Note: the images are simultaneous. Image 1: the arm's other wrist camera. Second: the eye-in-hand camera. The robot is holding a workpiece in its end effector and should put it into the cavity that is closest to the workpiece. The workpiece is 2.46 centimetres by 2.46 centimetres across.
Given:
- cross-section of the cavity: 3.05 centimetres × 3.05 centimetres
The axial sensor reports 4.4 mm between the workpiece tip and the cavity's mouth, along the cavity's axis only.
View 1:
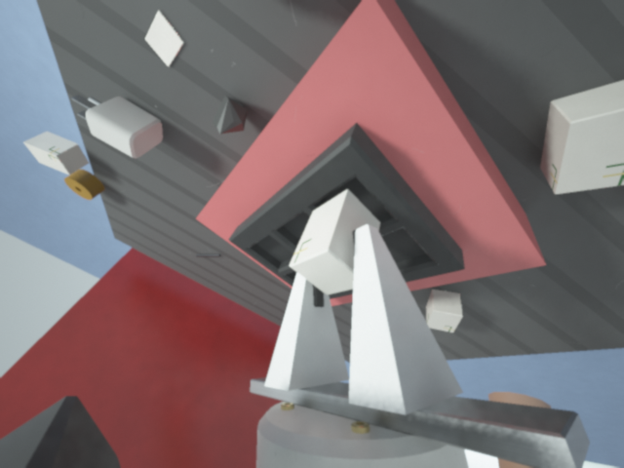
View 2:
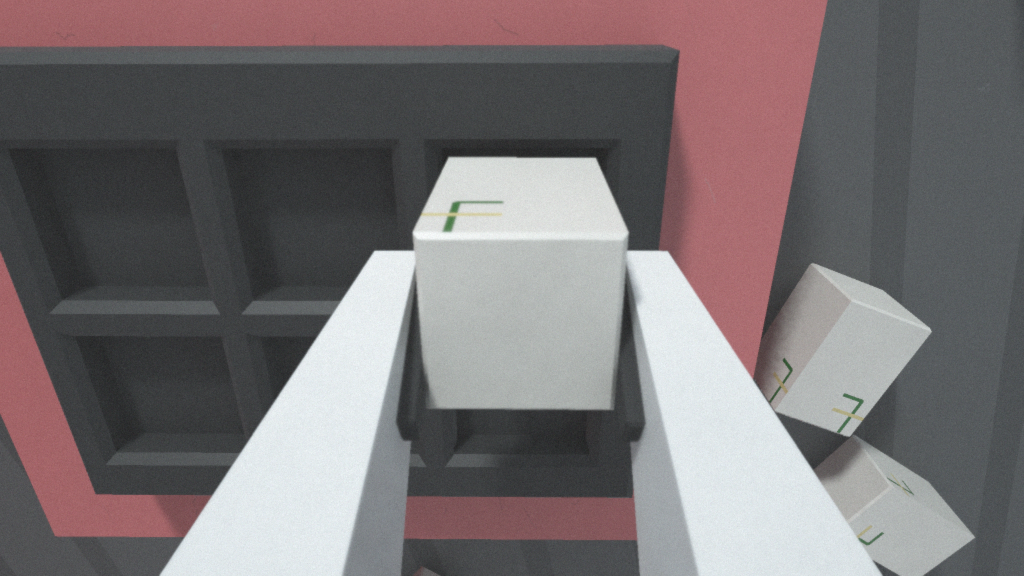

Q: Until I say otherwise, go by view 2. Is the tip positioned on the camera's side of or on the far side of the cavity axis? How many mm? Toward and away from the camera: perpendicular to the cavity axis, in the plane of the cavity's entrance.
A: Camera's side, 2.9 mm
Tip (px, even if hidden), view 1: (345, 215)
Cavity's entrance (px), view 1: (351, 213)
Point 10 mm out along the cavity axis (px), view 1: (347, 226)
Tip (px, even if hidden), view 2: (521, 226)
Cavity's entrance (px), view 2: (522, 232)
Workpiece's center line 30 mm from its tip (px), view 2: (520, 300)
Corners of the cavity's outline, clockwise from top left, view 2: (435, 150), (609, 150), (599, 306), (444, 305)
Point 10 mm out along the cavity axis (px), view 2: (522, 252)
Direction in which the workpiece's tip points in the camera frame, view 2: [0.02, -0.43, 0.90]
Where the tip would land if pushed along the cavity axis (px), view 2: (521, 218)
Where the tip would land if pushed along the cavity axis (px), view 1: (347, 210)
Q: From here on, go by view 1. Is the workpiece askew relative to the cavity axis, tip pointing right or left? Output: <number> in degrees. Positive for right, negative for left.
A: 0
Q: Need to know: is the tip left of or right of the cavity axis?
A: Left
